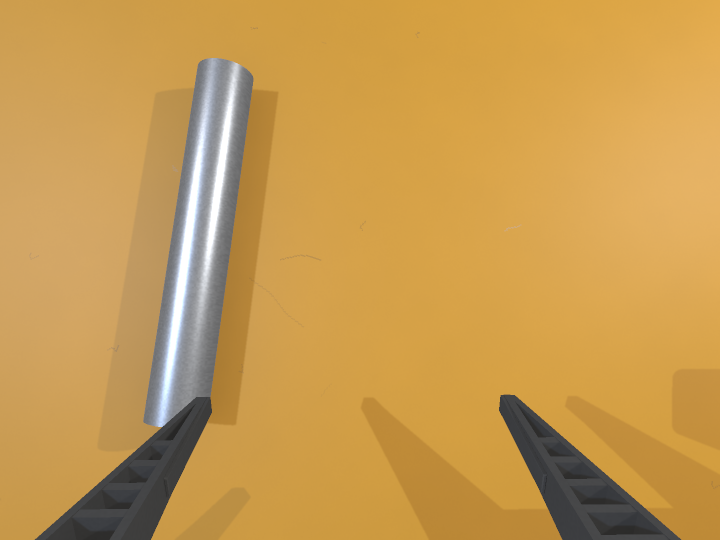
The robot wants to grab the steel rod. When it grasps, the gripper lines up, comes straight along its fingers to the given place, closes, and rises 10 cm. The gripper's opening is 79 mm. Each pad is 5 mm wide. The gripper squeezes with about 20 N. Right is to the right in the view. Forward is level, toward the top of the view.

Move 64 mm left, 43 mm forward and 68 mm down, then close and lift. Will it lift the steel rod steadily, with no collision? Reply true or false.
true
